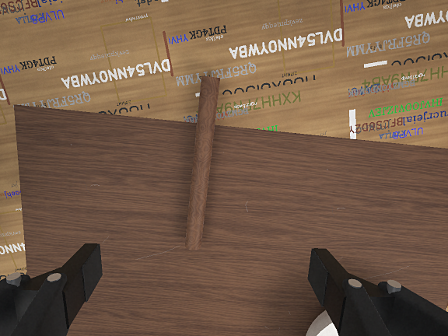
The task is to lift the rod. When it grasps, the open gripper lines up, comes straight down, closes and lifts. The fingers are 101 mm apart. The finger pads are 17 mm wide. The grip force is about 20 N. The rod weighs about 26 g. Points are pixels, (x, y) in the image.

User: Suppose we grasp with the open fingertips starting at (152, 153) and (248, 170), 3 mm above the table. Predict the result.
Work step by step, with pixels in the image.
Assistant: Way in: clear.
The fingers overlap it by 15 mm from their tips.
Width at the pads: 18 mm
Once gripped, the pads press on it head-on.
Weight: about 26 g
Center of mass: (201, 168), 4 mm horizontally from the middle of where it's gripped
The pads can hold that.
Answer: It's held firmly, and lifts cleanly.
